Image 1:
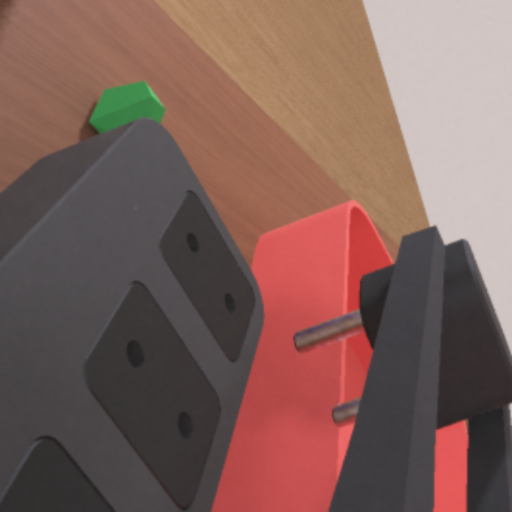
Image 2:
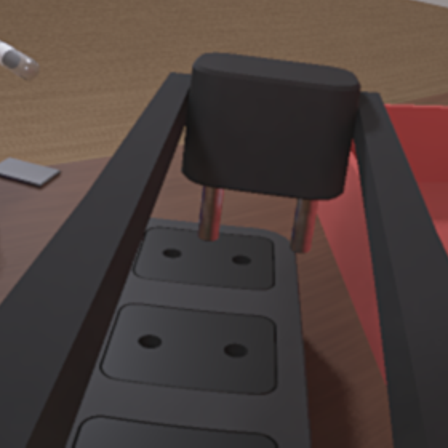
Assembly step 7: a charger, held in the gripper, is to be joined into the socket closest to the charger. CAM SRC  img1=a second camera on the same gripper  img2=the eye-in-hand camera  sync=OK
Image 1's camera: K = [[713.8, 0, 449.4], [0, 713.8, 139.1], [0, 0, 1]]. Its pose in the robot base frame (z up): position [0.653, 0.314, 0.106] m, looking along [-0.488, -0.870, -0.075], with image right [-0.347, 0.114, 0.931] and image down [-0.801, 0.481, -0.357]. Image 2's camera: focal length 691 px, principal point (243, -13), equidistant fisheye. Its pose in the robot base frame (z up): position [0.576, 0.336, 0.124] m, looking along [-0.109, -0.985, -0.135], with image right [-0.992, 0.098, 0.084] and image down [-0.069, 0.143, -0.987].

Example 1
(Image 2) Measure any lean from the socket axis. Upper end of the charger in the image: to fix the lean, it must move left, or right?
left
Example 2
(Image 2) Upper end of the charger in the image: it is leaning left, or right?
right
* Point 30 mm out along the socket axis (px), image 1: (303, 338)
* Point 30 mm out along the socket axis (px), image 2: (200, 231)
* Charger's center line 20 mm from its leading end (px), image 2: (266, 154)
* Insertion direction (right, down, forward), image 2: [-0.08, 0.99, 0.14]
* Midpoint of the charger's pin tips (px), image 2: (253, 244)
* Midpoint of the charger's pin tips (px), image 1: (316, 381)
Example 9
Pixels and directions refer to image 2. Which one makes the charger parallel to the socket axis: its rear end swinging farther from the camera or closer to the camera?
Closer
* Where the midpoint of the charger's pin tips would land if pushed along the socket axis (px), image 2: (242, 348)
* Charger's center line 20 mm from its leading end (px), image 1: (411, 347)
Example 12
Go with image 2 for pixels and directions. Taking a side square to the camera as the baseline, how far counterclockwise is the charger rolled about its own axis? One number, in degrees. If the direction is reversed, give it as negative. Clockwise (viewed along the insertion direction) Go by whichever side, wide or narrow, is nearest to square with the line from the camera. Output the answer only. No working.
0.4
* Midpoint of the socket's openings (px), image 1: (161, 390)
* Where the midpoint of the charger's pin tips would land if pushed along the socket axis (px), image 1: (190, 427)
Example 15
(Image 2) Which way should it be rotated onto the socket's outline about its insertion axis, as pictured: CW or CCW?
CCW
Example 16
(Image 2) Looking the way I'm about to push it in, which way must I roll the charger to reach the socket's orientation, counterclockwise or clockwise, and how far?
Counterclockwise, 2.5°.
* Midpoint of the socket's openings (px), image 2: (192, 346)
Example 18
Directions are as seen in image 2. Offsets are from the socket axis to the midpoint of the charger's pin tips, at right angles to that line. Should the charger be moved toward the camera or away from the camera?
toward the camera
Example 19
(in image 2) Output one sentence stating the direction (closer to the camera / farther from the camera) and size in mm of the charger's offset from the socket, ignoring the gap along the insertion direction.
The charger is 0.7 mm farther from the camera.
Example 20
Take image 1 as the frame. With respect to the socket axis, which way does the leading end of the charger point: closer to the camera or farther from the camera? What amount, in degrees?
3.4° closer
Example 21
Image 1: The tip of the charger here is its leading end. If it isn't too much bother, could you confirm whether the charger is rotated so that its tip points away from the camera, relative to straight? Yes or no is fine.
No
